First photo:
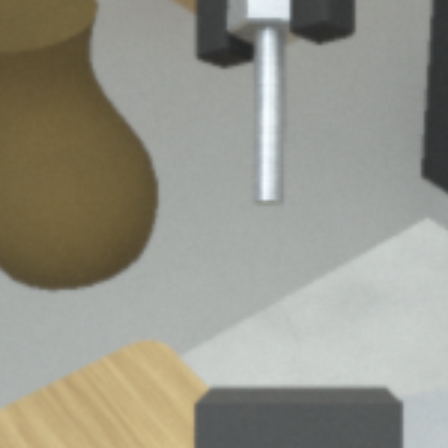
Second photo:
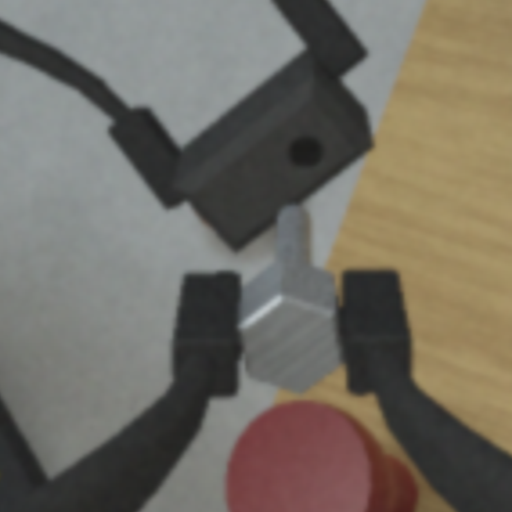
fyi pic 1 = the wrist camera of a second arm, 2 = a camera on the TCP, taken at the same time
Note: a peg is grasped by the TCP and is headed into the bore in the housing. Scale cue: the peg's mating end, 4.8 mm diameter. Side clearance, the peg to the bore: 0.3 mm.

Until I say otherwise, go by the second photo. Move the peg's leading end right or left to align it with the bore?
right
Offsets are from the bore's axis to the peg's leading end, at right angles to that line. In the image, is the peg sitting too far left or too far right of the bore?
Left
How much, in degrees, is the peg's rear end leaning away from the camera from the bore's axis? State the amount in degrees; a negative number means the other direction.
0
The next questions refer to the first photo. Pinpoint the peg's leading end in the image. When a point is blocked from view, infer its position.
[268, 202]
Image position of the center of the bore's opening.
[258, 386]
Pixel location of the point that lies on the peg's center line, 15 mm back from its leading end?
[269, 105]
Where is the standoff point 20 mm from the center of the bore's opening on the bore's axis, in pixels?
[258, 257]
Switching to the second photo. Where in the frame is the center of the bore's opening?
[306, 154]
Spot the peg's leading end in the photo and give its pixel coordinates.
[294, 220]
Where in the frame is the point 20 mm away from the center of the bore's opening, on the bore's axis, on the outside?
[308, 200]
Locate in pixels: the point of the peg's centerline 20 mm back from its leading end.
[292, 280]
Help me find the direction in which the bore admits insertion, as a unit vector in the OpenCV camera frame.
[-0.02, -0.33, 0.94]
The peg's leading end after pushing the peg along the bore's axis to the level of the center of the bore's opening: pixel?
[292, 152]
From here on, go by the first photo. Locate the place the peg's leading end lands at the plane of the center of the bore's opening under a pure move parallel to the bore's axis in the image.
[267, 386]
